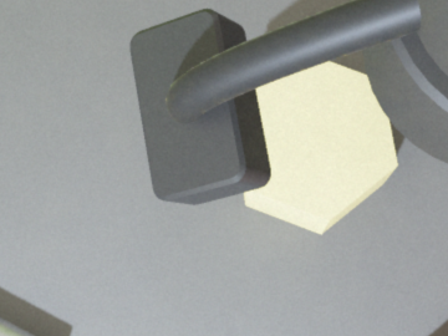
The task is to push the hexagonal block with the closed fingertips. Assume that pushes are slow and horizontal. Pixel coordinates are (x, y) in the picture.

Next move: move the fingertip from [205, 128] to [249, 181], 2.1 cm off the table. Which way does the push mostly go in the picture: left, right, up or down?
down

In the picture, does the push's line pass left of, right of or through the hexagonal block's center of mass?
Left of it

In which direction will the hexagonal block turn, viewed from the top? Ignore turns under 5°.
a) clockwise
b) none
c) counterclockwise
c
